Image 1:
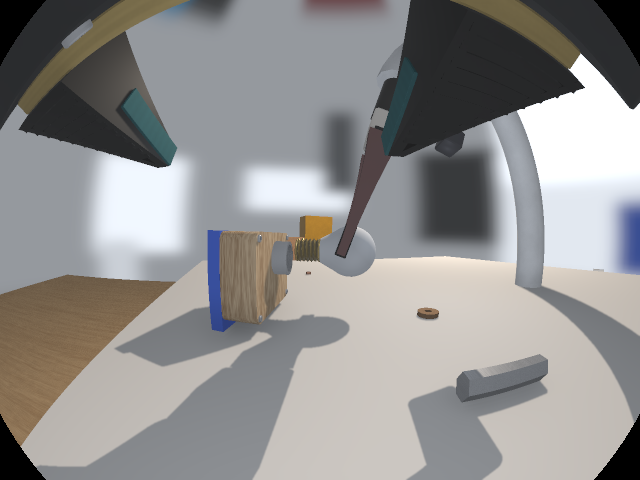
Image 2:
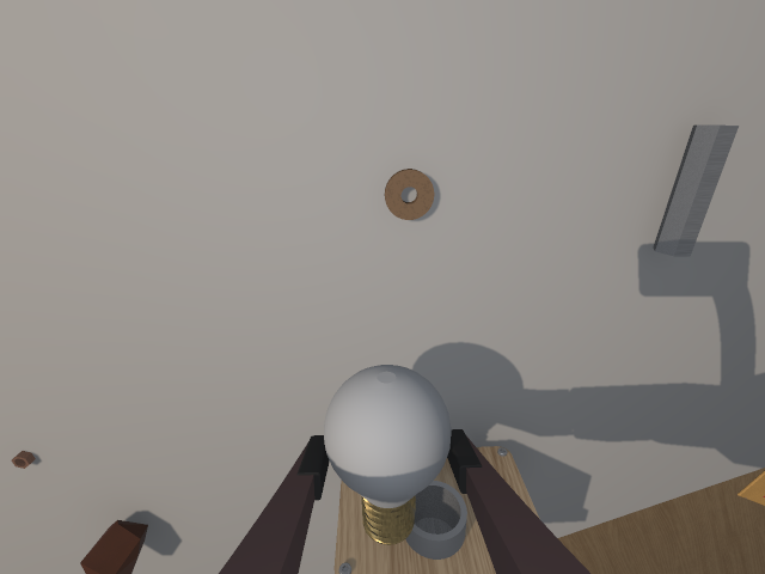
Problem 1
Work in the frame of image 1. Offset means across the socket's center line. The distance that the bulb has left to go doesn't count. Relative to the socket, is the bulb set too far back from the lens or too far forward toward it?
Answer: Too far back from the lens, 23.0 mm.

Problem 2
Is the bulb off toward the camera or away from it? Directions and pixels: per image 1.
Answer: away

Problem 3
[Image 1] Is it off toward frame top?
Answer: Yes

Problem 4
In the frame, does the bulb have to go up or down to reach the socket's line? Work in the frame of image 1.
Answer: It has to go down in the frame.
